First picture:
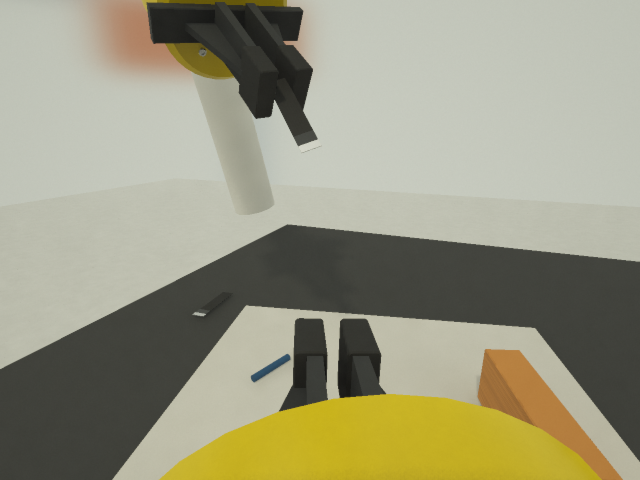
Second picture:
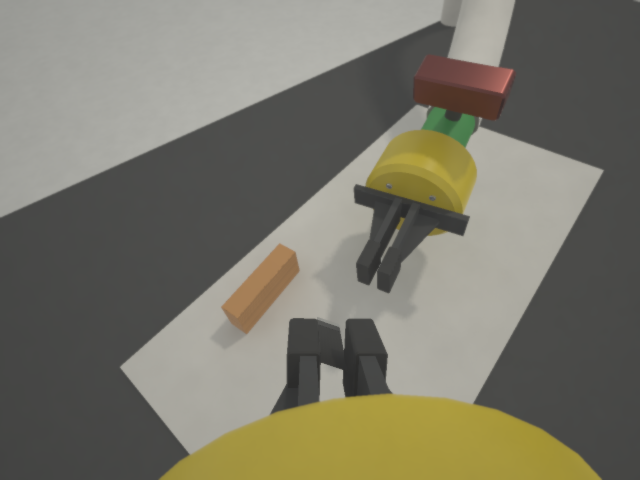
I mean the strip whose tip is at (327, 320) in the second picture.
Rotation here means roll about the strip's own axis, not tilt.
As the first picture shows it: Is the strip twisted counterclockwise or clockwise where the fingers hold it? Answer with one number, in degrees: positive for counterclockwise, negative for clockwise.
18

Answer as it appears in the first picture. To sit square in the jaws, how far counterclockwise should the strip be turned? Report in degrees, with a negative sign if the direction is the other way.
-18

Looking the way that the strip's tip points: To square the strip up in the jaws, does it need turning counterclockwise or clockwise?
Counterclockwise

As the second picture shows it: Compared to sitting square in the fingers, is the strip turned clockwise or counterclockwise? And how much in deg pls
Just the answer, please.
Clockwise, 18 degrees
